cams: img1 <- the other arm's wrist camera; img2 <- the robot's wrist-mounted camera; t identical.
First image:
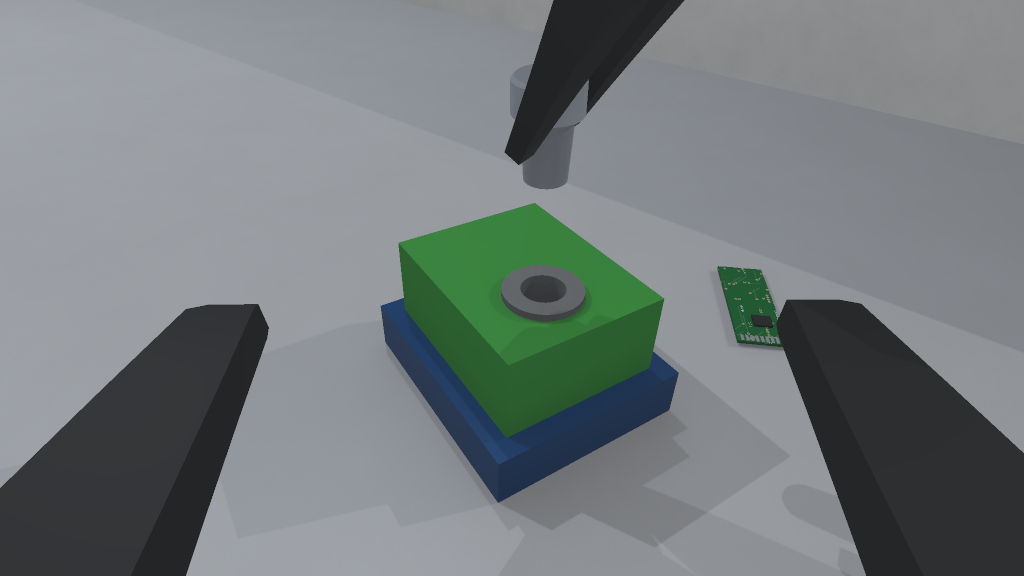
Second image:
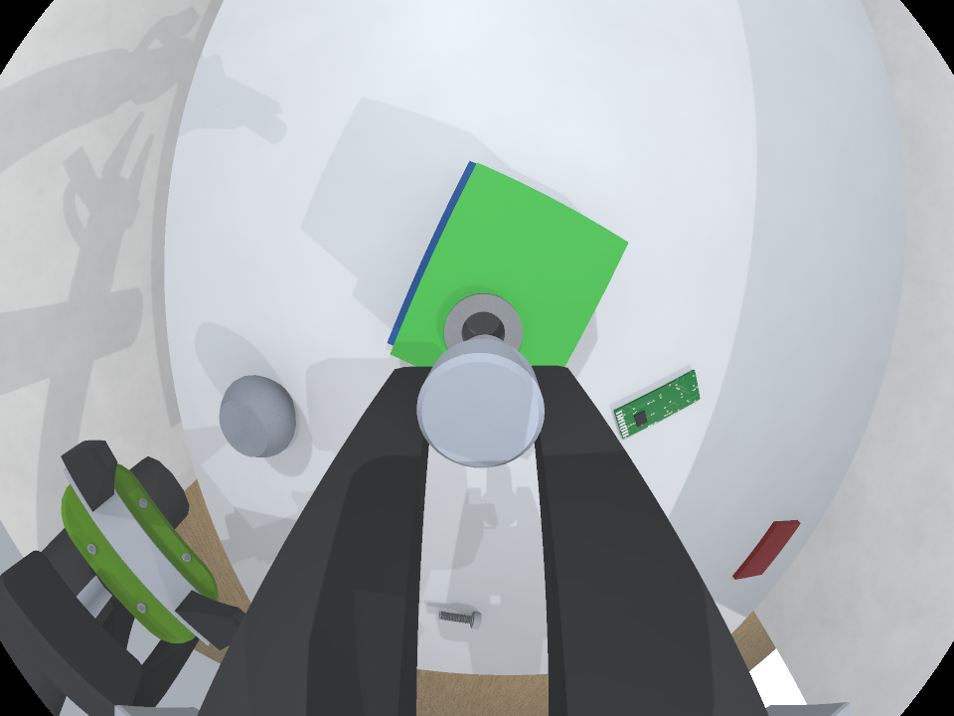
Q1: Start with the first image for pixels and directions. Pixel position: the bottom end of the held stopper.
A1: (545, 178)

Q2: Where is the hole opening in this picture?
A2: (543, 288)

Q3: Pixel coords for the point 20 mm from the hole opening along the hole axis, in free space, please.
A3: (547, 233)

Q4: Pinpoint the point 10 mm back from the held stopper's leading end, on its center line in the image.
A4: (546, 144)

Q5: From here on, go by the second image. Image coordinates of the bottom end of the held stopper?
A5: (485, 361)

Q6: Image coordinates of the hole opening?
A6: (483, 333)

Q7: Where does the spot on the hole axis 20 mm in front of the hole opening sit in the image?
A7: (483, 348)

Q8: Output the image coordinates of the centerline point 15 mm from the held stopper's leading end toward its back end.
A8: (482, 385)

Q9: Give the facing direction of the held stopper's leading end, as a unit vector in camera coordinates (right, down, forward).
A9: [0.05, -0.28, 0.96]

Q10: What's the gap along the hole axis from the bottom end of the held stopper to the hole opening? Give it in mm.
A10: 37 mm

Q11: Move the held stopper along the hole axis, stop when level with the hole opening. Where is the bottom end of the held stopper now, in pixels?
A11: (483, 328)

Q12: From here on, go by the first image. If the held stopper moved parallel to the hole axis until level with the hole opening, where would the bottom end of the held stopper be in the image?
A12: (538, 286)

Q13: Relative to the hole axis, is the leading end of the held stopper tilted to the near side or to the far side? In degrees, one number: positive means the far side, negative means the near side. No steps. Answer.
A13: 2

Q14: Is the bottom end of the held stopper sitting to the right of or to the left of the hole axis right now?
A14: left

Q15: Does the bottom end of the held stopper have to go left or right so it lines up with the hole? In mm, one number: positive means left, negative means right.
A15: -1

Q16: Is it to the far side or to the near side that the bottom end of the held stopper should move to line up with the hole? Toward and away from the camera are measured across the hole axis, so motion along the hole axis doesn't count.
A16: near side
